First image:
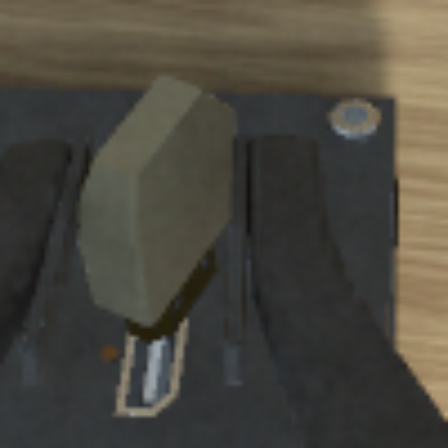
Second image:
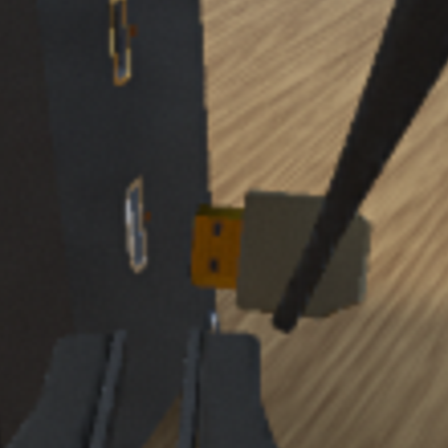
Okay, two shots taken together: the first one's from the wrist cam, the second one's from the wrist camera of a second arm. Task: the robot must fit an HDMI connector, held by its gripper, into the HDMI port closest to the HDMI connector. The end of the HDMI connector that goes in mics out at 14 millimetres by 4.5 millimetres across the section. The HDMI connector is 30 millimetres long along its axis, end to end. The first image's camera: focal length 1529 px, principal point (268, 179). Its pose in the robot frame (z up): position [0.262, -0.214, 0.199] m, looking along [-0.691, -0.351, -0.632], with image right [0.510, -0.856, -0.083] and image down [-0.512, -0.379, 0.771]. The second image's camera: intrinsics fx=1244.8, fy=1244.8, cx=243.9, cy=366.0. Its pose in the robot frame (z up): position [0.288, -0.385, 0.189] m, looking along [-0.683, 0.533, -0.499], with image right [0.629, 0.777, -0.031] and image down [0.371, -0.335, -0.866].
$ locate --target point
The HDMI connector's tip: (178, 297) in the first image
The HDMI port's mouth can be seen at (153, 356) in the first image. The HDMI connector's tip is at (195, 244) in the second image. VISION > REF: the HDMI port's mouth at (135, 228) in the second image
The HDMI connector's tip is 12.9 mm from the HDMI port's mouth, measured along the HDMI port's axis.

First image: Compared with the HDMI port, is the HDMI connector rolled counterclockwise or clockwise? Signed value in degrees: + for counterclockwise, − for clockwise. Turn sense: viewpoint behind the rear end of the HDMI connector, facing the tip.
-24

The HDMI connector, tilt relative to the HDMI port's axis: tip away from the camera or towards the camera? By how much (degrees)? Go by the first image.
0°

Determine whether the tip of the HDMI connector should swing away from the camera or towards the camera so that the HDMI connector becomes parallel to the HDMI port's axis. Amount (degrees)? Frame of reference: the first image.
0°

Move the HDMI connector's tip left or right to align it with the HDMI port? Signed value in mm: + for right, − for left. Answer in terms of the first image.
-4

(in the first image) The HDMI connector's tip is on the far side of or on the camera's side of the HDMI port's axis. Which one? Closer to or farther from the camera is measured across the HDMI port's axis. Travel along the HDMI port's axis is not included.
camera's side

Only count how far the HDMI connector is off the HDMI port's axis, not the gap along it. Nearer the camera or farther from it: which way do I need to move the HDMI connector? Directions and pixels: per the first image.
Farther from it.

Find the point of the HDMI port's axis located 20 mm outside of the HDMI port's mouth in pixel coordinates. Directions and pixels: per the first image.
(133, 257)

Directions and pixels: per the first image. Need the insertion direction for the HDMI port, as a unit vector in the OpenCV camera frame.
[0.05, 0.64, 0.77]

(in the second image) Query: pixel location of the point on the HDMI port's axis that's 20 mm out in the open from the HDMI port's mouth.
(243, 239)

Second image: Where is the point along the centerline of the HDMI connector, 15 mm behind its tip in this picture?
(280, 253)

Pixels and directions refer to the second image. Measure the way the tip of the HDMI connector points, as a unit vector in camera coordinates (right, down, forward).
[-0.95, -0.12, 0.27]

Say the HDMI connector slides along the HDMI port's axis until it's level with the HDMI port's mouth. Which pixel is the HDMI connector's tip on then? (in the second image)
(126, 237)

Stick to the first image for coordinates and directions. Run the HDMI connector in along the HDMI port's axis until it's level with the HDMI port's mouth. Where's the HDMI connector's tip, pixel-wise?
(188, 359)
